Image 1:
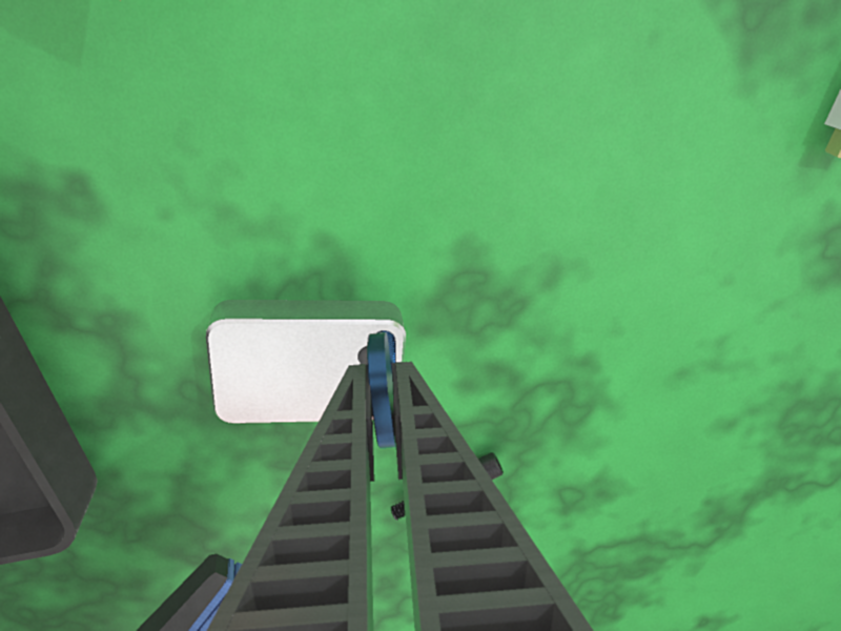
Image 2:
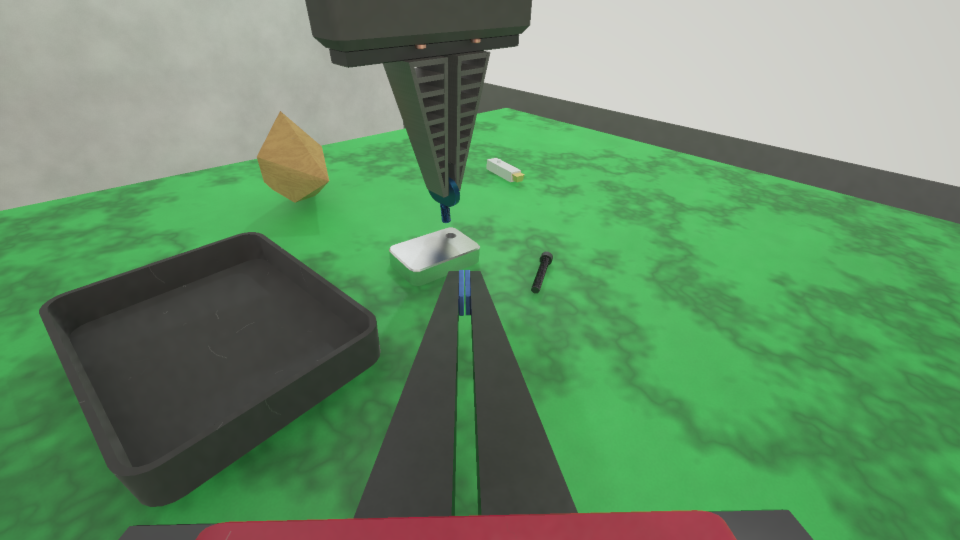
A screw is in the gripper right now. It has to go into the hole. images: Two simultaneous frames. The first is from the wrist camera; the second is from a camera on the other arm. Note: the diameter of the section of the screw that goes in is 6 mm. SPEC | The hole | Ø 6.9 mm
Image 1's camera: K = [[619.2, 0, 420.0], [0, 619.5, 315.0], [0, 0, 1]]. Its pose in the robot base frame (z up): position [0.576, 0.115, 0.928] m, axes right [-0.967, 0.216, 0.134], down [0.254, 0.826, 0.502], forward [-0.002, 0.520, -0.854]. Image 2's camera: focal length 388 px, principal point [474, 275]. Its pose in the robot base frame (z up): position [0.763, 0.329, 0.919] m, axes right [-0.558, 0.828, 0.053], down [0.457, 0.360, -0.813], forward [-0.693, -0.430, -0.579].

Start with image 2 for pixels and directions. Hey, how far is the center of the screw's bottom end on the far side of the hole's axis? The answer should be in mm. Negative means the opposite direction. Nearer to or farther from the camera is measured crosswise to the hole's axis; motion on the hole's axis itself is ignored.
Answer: +8.3
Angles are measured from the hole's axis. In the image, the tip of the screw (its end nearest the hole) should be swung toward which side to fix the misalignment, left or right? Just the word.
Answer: left
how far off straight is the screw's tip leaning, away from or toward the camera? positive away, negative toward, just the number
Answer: +1.5°
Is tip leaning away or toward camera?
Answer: away
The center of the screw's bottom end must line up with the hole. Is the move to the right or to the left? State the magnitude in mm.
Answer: Right, 3.0 mm
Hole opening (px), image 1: [370, 356]
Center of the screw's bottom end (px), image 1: [383, 340]
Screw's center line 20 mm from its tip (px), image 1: [382, 387]
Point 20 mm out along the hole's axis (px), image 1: [376, 405]
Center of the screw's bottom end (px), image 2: [446, 221]
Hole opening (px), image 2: [450, 235]
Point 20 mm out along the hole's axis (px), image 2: [451, 206]
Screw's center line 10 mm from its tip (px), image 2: [444, 207]
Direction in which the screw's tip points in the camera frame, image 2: [0.05, 0.79, 0.60]
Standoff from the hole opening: 5.8 mm
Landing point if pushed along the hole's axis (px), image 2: [446, 229]
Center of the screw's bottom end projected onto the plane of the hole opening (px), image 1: [381, 327]
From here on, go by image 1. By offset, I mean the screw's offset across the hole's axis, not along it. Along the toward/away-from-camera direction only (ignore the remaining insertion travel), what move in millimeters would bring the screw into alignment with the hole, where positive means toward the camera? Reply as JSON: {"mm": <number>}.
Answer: {"mm": -8.0}
